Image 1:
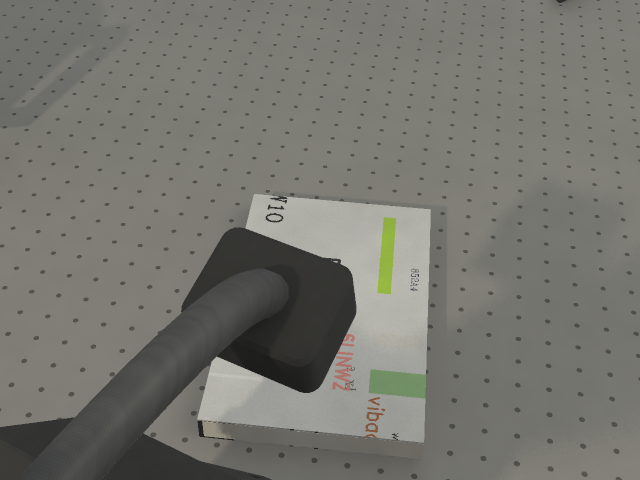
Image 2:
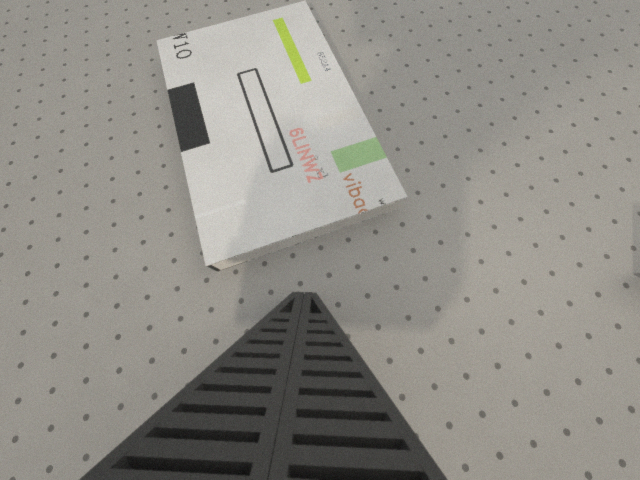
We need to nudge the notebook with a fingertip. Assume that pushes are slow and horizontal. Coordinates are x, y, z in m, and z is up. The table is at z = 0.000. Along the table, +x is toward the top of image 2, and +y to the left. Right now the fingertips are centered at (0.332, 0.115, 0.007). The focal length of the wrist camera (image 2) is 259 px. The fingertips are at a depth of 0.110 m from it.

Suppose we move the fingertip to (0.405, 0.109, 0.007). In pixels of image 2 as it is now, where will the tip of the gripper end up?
(319, 157)

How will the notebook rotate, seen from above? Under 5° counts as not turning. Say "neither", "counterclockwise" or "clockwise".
counterclockwise

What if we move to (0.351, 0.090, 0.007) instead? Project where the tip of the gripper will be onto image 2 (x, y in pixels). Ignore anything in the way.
(362, 260)
